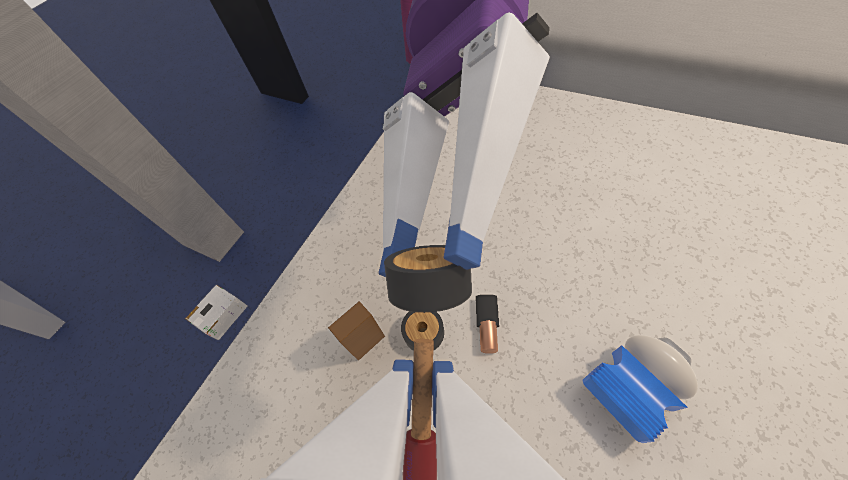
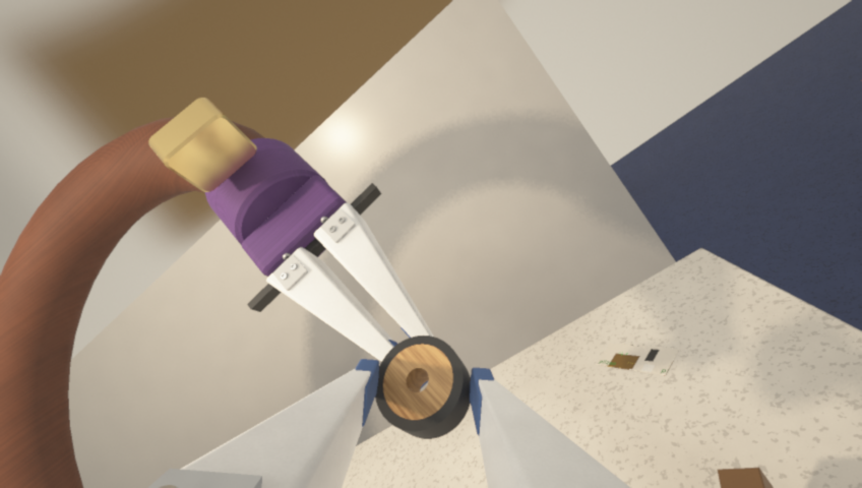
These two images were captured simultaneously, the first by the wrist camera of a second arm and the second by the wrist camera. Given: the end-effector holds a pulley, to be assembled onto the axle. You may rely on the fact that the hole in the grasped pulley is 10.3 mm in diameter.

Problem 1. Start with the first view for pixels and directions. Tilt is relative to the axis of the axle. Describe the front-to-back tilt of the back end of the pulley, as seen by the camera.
Leaning toward the camera

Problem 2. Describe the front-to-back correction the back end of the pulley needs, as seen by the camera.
Leaning away from the camera

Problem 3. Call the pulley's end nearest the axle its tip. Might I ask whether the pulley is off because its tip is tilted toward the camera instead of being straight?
No

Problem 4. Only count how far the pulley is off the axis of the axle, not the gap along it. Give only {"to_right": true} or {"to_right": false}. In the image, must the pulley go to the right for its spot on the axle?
{"to_right": false}

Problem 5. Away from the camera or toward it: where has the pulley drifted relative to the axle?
Away from it

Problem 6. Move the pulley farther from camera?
No

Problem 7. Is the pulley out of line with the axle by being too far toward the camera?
No

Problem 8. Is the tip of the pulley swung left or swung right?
It's swung right.
